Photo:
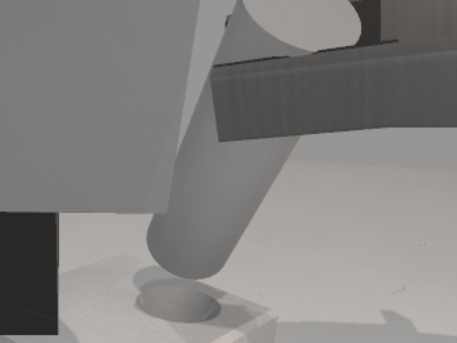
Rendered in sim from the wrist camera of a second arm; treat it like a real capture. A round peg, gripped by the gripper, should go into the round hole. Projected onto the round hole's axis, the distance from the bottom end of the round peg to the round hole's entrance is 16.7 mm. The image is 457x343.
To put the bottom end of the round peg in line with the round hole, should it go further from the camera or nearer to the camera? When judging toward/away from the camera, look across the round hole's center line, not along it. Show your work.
Lower end at [187, 243], round hole at [178, 303]
Gap along the axis ≈ 16.7 mm
Pushed straight in, it lands at [180, 301]
Its miss has a component of 2.6 px further from the camera
Scale that way ≈ 1.51 px/mm
Offset = 2.6 / 1.51 = 1.7 mm
Answer: Nearer
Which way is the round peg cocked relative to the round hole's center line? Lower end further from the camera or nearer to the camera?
Further
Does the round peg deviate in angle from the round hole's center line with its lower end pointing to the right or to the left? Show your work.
Lower end at [187, 243]
50 mm back along its center line: [258, 99]
If it were straight, that would be at [213, 39]
The difference has a component of 48.1 px to the right
At about 4.66 px/mm, that's 48.1 / 4.66 = 10.3 mm
Its rear end leans asin(10.3 / 50) = 12° that way, so its lower end points to the left
Answer: Left
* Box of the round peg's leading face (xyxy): [146, 209, 228, 279]
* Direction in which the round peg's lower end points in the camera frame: [-0.22, 0.51, 0.83]
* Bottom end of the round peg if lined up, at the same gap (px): [185, 245]
